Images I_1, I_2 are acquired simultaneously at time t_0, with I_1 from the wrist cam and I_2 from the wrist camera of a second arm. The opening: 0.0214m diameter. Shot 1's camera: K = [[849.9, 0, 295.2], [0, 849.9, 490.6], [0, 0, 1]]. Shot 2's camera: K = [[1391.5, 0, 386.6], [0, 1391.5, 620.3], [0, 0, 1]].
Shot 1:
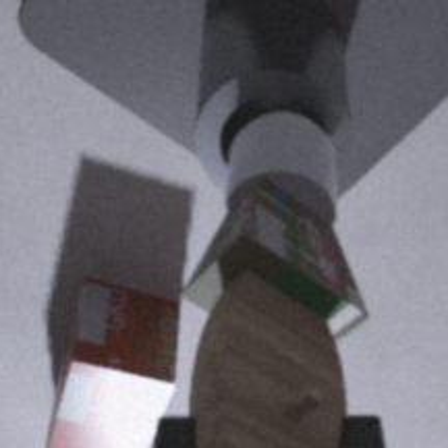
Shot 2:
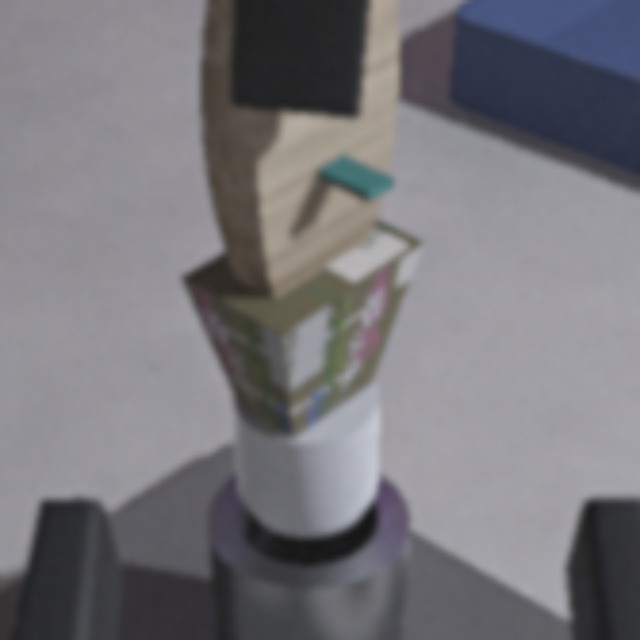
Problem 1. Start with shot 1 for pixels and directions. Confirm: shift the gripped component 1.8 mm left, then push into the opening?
No. Tilt the gripped component's rear end 2° right, pivoting on its tip. Then make that move, and guide it straight in.
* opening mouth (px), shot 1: [273, 145]
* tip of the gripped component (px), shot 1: [283, 153]
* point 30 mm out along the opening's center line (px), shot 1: [275, 250]
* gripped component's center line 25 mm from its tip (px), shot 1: [279, 241]
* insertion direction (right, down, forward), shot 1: [-0.02, -0.84, 0.54]
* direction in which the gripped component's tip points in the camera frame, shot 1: [0.02, -0.84, 0.54]
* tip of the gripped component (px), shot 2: [307, 495]
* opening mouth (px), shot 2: [309, 518]
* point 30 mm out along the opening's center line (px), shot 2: [307, 351]
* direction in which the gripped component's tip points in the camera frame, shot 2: [-0.03, 0.67, 0.74]
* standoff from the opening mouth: 3.0 mm
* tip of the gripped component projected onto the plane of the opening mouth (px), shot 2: [307, 510]
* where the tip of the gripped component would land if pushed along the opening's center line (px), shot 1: [283, 143]
